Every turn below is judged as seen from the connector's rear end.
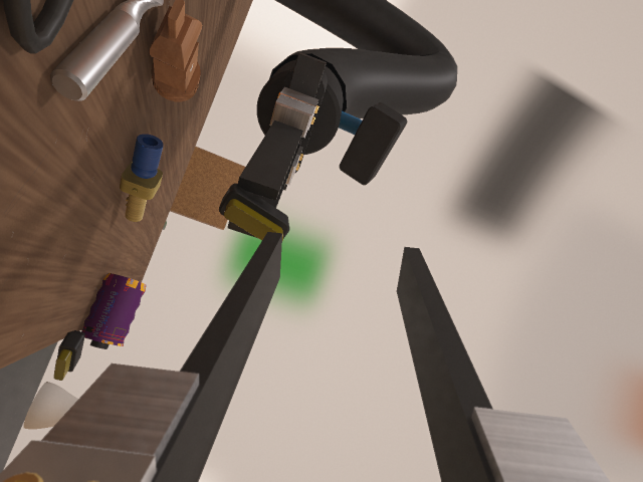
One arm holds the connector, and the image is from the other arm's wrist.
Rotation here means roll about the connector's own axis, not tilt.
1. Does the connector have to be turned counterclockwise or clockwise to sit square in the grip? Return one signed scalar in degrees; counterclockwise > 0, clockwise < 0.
-19
